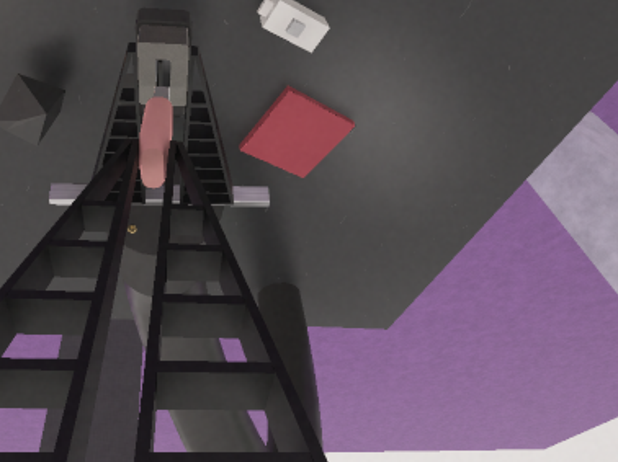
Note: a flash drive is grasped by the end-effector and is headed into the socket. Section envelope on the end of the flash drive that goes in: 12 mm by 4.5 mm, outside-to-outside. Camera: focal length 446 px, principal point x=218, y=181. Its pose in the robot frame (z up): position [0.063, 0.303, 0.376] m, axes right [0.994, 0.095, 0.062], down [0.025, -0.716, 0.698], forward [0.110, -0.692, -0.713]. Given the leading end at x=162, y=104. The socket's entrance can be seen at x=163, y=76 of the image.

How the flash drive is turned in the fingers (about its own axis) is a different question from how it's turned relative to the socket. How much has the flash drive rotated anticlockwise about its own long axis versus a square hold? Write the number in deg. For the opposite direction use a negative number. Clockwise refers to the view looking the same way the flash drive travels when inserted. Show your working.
Across its leading end, its midline runs from x=154, y=103 to x=169, y=104
Square in the fingers, that would run from x=154, y=103 to x=169, y=104
So it's rolled about 0°
=> 0

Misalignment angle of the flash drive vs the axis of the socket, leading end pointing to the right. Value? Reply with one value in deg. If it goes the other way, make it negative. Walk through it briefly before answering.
Leading end at x=162, y=104
30 mm back along its center line: x=154, y=158
If it were straight, that would be at x=160, y=170
The difference has a component of 6.5 px to the left
At about 3.92 px/mm, that's 6.5 / 3.92 = 1.7 mm
Its tail end leans asin(1.7 / 30) = 3° that way, so its leading end points to the right
=> 3

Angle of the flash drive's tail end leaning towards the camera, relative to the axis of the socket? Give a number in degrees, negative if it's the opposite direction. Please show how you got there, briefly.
If it were straight, the flash drive would be seen about 35° from end-on
It's seen about 27° from end-on
Its tail end leans 35 - 27 = 8° nearer to the camera, so its leading end points further from the camera
=> 8

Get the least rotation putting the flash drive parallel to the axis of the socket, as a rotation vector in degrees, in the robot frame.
[7, 3, 0]

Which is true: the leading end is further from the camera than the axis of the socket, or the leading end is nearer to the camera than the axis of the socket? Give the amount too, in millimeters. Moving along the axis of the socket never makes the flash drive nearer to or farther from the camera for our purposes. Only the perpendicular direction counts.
nearer, 3.4 mm

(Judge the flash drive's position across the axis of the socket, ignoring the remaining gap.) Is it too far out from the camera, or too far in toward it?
Too far in toward the camera, 3.4 mm.

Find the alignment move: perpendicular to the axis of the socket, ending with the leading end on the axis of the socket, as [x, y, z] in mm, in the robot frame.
[0.0, -3.4, 0.0]

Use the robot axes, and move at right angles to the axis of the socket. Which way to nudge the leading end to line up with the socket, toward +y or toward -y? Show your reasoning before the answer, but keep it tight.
Move to the right ≈ 0.0 mm, along [1.00, -0.02, -0.01]
Move further from the camera ≈ 3.4 mm, along [-0.02, -1.00, 0.00]
y: 0.0 × -0.02 + 3.4 × -1.0 = -3.4 mm
=> -y

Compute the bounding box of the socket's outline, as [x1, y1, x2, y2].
[155, 59, 170, 91]

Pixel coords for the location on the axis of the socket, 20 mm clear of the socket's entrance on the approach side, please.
x=162, y=109

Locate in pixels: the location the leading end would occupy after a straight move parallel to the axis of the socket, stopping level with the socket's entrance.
x=163, y=67
